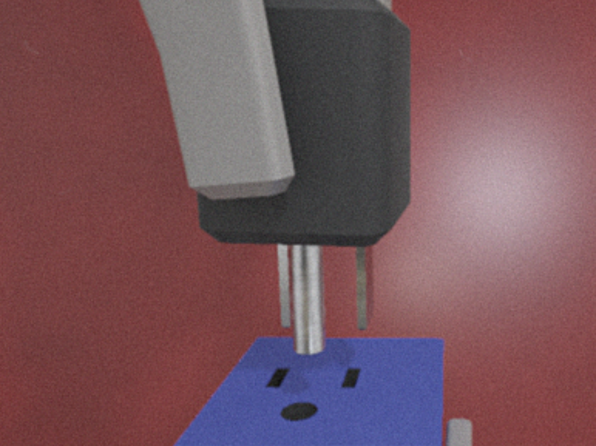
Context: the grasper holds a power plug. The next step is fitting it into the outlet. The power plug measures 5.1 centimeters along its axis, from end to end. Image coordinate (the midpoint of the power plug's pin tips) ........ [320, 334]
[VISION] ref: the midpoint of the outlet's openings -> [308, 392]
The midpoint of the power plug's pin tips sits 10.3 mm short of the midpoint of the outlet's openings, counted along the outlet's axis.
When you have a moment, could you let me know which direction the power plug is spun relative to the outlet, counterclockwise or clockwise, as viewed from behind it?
Clockwise
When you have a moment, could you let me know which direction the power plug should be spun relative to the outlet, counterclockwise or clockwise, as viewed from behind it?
Counterclockwise
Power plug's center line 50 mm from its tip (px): [310, 13]
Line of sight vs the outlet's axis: 62°
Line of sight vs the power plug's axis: 67°
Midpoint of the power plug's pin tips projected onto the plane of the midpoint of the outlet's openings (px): [322, 392]
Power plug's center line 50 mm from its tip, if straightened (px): [310, 13]
